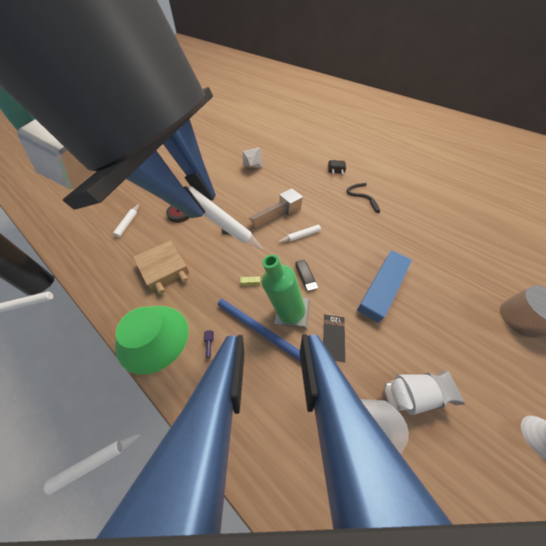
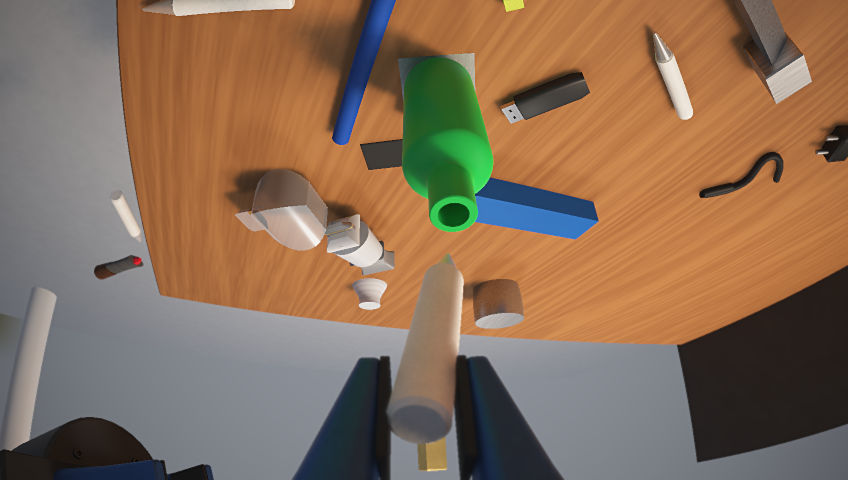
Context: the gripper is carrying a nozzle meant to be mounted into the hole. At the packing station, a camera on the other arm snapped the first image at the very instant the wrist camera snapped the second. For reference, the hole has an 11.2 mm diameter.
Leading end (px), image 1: (262,249)
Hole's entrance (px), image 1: (270,260)
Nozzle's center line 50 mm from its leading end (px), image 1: (215,214)
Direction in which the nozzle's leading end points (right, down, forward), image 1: [0.66, 0.45, 0.60]
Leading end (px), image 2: (447,256)
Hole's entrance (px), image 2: (453,215)
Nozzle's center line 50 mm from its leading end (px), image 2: (432,344)
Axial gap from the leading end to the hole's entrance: 20.3 mm
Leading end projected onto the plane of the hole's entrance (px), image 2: (443,213)
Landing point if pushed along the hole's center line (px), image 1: (268,263)
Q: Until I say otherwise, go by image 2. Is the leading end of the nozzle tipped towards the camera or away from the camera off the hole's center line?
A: Away
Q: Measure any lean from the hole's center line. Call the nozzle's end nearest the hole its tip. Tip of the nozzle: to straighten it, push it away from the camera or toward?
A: Toward
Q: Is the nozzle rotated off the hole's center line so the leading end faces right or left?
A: Right
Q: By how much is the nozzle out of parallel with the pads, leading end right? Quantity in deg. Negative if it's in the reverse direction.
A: 8
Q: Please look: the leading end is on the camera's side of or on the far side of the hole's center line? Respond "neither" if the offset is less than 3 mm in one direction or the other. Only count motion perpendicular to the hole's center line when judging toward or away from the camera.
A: neither
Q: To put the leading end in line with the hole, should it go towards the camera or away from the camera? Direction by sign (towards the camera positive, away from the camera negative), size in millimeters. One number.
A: -1.3
